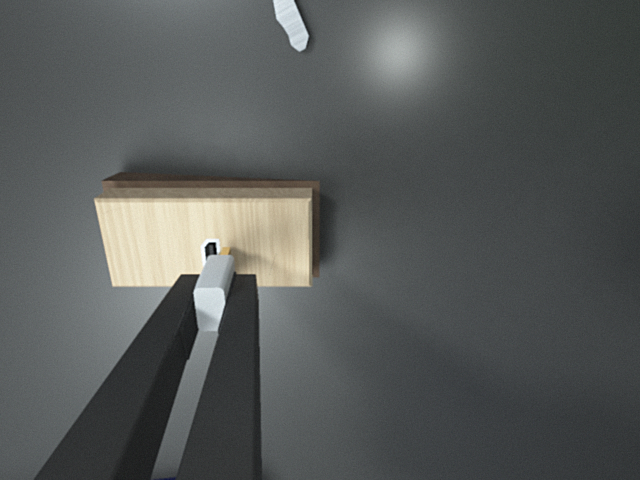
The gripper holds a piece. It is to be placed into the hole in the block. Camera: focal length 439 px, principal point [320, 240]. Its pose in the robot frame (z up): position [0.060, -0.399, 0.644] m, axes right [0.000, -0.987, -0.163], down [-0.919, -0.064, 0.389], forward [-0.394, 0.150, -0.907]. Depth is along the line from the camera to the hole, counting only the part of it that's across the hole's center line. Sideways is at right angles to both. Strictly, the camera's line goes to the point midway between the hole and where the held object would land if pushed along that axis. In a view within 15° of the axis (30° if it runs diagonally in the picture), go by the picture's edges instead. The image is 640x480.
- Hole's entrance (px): [211, 258]
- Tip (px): [226, 263]
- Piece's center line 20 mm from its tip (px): [217, 289]
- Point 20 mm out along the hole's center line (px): [198, 284]
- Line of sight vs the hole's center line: 29°
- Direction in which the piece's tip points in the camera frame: [-0.05, -0.39, 0.92]
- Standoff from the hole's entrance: 1.6 mm
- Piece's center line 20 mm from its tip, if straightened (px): [214, 289]
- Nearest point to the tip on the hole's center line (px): [210, 260]
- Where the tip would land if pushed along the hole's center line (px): [226, 261]
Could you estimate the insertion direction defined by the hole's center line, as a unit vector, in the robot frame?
[0.00, 0.16, -0.99]
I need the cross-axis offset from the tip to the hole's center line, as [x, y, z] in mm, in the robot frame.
[1.2, 5.6, 0.9]
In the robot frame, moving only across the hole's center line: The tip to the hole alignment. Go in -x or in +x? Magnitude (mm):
1.2 mm +x
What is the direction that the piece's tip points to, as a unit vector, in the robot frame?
[0.00, 0.21, -0.98]
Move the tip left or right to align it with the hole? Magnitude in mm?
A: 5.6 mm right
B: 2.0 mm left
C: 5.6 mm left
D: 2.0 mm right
C
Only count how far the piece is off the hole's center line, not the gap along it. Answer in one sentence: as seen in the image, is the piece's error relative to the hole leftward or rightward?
Its error is rightward.
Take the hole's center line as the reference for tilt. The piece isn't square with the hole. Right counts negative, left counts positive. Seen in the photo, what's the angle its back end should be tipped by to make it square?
3°
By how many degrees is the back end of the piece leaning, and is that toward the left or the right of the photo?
3°, toward the right.
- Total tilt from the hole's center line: 3°
